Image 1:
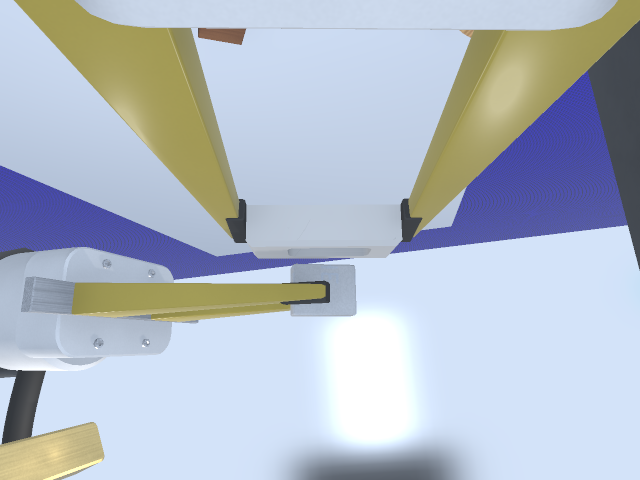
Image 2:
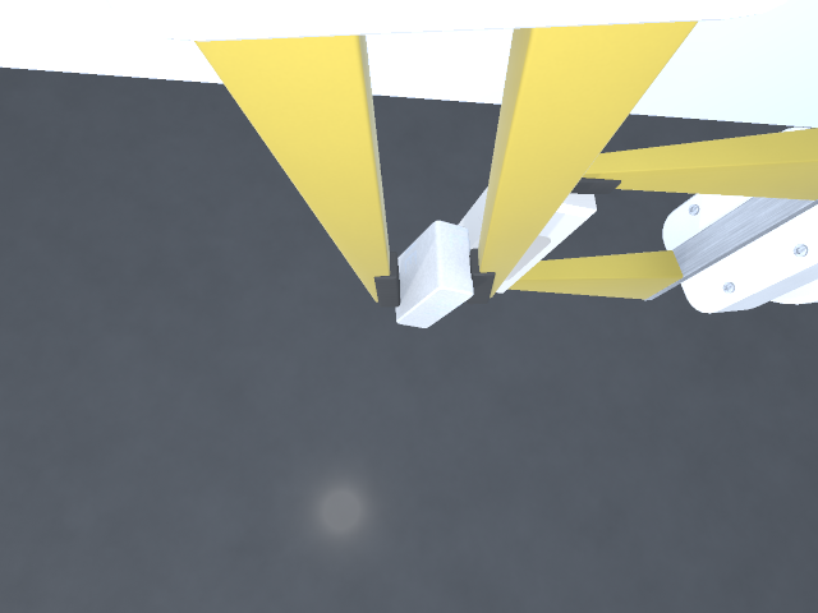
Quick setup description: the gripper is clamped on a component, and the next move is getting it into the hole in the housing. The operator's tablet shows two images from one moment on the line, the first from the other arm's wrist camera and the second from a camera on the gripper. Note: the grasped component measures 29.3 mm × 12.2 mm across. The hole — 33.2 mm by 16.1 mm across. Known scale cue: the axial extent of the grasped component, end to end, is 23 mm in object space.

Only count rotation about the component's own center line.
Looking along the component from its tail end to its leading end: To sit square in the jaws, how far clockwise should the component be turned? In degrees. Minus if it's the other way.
-29
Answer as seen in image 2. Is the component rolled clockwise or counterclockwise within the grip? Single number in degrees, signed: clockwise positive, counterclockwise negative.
+29
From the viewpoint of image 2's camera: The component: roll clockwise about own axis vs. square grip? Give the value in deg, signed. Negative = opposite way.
+29
